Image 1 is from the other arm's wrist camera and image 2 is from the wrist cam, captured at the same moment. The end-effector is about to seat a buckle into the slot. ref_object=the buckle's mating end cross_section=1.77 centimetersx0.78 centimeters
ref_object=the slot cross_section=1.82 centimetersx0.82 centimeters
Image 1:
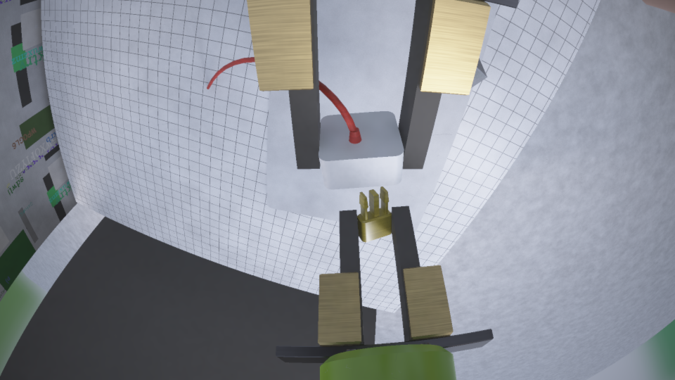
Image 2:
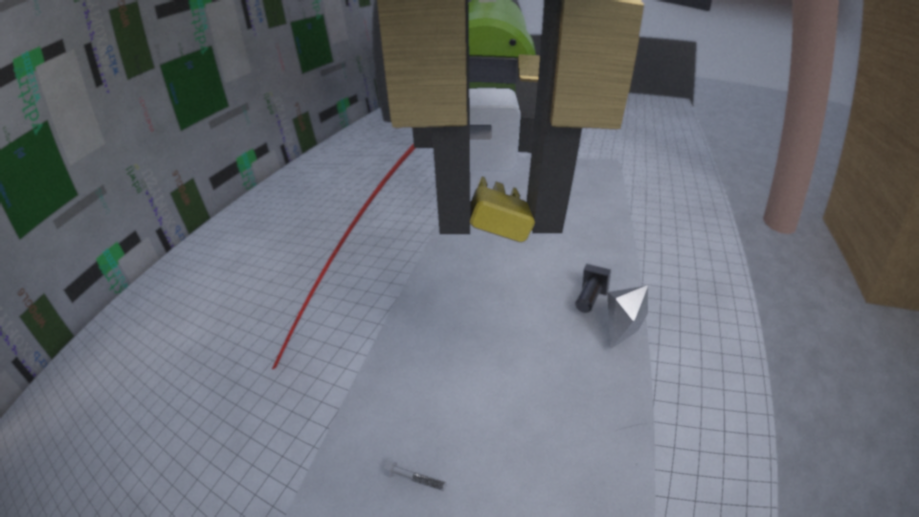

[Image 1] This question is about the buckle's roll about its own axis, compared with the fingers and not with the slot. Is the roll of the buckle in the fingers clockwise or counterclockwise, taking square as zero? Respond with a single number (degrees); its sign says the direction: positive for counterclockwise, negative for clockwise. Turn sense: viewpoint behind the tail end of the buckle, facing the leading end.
-20
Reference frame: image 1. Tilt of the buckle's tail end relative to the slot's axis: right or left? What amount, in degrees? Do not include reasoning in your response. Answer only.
0 degrees
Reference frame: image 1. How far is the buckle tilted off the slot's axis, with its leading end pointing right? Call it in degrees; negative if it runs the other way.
0
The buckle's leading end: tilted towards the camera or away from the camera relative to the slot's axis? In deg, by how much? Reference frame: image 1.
away, 18 degrees
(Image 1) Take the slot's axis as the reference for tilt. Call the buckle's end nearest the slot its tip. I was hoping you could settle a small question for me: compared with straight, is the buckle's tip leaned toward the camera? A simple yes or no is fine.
No
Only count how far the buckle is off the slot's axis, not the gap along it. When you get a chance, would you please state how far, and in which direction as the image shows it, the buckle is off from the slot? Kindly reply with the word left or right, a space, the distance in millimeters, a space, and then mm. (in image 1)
right 9 mm
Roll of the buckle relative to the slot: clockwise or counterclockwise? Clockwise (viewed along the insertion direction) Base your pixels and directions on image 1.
clockwise
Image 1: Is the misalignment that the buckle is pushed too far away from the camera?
Yes
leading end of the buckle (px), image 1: (373, 192)
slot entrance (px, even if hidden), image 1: (357, 169)
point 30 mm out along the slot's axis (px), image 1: (359, 206)
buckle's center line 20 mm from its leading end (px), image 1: (374, 218)
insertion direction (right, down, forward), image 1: [-0.10, -0.67, -0.74]
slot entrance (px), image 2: (472, 132)
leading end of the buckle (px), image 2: (496, 190)
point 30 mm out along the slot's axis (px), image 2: (474, 168)
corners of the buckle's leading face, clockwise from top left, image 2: (481, 175), (517, 188), (510, 204), (475, 192)
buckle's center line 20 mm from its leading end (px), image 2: (499, 208)
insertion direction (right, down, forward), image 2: [0.00, -0.73, 0.68]
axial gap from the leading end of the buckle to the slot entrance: 31 mm
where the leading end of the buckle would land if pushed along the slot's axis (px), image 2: (491, 151)
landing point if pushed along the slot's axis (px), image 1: (373, 154)
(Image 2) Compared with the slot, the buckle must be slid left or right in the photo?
Left
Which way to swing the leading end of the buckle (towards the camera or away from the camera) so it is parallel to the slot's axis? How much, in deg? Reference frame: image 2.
towards, 18 degrees
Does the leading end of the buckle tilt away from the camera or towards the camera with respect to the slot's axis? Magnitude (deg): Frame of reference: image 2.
away, 18 degrees
